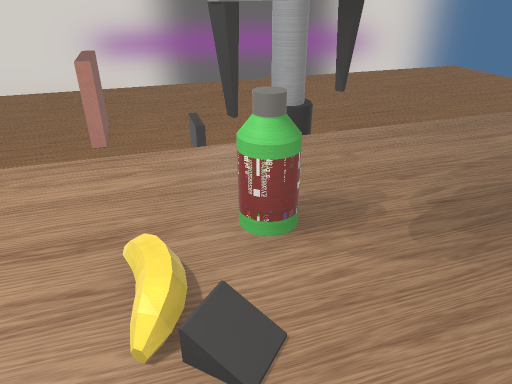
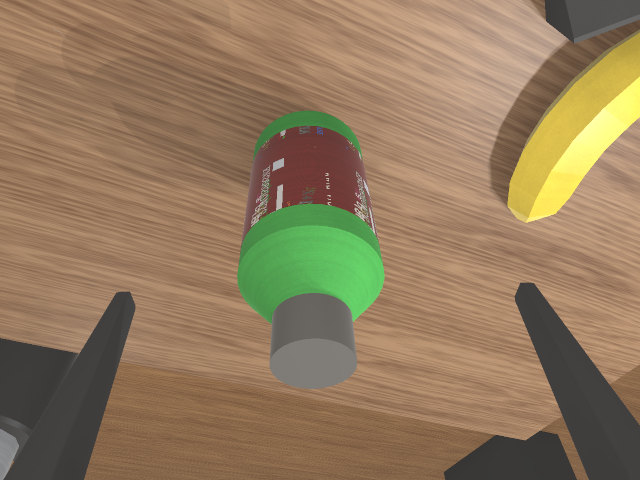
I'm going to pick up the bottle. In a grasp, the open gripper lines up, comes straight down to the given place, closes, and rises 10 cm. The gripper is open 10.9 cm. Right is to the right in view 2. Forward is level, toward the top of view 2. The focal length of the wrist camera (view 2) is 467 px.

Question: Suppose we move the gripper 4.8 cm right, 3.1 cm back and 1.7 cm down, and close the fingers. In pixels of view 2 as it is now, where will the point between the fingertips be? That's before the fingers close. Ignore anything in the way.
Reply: (459, 313)

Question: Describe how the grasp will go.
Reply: A finger hits the bottle on the way in.

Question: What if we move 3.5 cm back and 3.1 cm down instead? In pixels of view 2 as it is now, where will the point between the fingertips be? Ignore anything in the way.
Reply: (322, 294)

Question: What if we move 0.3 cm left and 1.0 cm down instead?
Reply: (315, 269)

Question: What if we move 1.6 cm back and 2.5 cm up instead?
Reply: (331, 403)

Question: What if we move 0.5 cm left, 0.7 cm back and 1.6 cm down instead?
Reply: (309, 271)

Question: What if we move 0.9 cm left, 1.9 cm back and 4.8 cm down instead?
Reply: (299, 236)

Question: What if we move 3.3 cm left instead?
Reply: (212, 297)
